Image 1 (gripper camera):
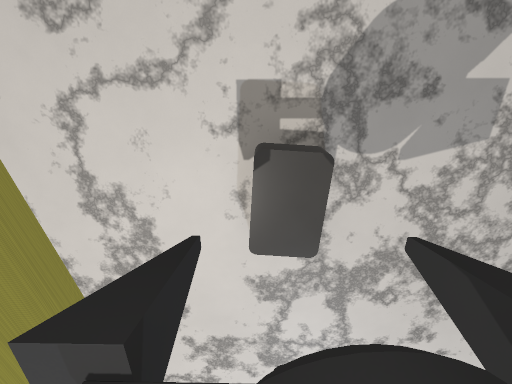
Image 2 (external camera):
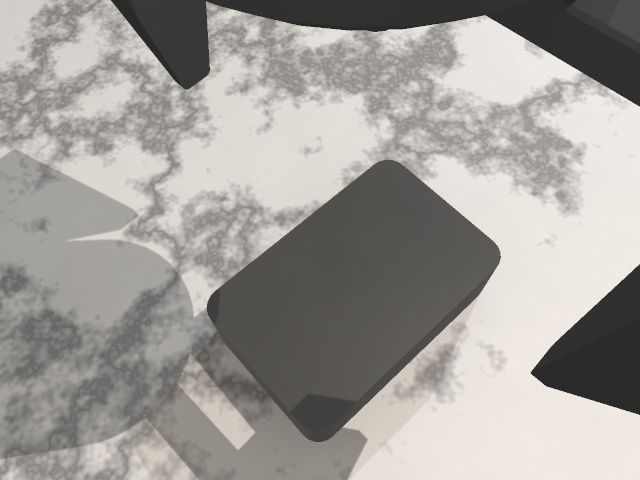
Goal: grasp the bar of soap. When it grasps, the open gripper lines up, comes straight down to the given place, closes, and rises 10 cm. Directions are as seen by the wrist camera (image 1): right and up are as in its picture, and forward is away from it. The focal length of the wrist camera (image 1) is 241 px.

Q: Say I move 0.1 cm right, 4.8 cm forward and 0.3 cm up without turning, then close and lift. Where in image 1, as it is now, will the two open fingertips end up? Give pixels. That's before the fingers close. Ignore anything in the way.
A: (217, 224) and (366, 225)

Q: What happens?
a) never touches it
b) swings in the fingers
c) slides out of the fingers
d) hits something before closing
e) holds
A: a
